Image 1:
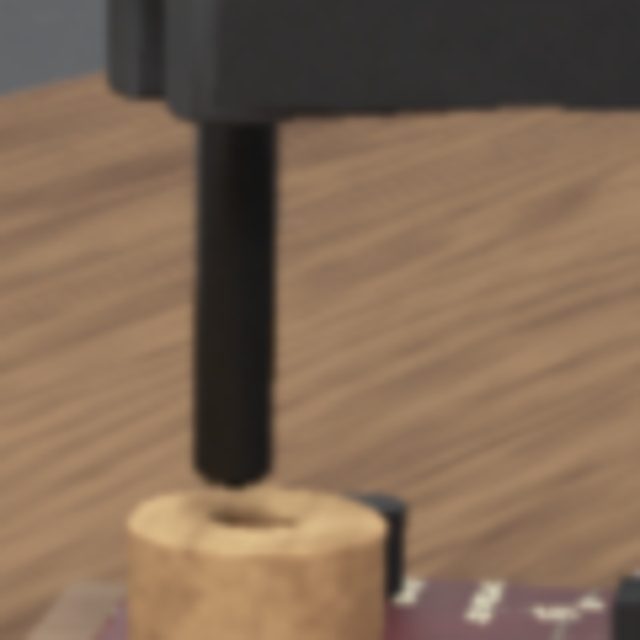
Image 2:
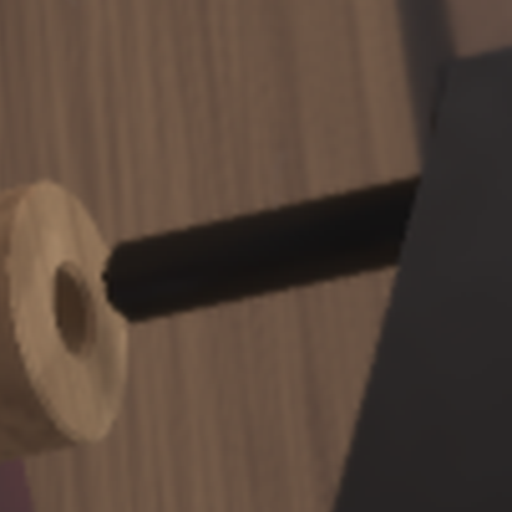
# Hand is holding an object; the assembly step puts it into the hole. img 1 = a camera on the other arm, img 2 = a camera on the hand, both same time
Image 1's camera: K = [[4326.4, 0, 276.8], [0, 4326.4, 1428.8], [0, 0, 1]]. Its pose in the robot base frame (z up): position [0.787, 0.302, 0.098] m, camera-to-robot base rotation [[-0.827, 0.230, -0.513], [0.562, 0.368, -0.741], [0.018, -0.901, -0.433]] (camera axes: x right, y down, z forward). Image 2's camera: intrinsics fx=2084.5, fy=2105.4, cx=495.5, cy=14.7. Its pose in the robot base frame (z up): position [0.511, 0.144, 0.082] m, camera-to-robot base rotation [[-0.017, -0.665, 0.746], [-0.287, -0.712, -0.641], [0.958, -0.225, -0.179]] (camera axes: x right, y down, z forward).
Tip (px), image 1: (232, 483)
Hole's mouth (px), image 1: (256, 517)
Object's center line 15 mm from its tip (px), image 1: (235, 274)
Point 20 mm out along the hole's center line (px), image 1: (261, 239)
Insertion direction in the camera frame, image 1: [-0.02, 0.90, 0.43]
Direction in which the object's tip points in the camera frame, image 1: [-0.02, 0.90, 0.43]
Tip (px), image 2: (113, 285)
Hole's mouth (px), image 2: (74, 310)
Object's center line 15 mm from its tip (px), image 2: (307, 242)
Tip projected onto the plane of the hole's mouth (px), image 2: (80, 293)
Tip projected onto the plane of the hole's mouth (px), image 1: (232, 519)
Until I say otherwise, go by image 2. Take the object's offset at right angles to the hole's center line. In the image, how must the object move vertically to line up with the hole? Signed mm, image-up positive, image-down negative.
-1 mm
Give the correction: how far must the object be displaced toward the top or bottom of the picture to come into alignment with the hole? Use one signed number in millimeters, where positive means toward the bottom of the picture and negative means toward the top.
+1 mm
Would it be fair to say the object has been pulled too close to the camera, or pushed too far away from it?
pushed
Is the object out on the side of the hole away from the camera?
Yes
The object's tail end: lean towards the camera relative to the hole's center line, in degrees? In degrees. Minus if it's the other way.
0
